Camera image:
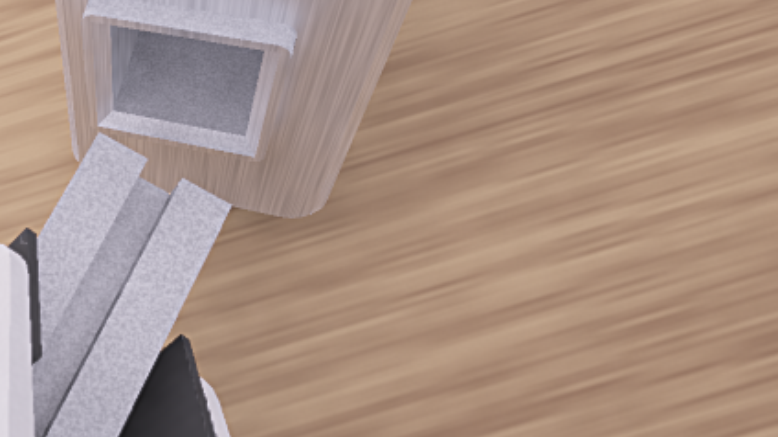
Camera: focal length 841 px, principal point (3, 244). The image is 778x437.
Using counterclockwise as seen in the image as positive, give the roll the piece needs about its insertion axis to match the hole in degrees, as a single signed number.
15.9

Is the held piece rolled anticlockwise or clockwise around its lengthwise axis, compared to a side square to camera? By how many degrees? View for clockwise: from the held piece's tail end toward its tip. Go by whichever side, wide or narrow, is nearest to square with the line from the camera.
3.3 deg clockwise

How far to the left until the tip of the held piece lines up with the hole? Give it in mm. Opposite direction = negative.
-0.4

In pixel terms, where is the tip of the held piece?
(144, 196)

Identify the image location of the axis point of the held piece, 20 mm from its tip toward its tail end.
(82, 313)

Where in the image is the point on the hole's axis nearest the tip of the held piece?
(154, 173)

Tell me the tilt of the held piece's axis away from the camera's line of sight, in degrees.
63.0

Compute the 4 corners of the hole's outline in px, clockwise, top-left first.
(106, 34), (261, 60), (242, 147), (109, 121)

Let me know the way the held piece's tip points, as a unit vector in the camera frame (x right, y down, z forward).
[0.48, -0.81, 0.33]

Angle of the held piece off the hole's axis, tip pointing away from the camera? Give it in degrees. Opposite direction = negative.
-0.9

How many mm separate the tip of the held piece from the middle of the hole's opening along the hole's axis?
13.5 mm

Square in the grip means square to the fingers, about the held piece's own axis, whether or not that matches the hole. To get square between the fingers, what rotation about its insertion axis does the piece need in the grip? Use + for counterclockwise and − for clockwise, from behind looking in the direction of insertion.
-23.6°

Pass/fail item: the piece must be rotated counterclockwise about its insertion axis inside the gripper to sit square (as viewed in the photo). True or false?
False

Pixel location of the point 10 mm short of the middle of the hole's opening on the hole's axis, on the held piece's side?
(161, 152)

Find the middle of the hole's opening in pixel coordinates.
(178, 93)

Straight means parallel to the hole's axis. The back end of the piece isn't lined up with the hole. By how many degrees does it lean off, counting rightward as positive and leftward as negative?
-10.6°

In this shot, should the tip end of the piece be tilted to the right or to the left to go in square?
It should be tilted to the left.

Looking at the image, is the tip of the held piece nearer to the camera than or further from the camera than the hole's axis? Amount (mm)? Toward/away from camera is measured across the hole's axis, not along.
7.2 mm further

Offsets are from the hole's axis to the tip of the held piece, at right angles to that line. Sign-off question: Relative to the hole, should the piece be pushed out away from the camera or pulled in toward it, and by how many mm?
In toward the camera, 7.2 mm

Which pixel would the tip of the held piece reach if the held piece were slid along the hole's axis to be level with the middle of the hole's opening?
(167, 120)
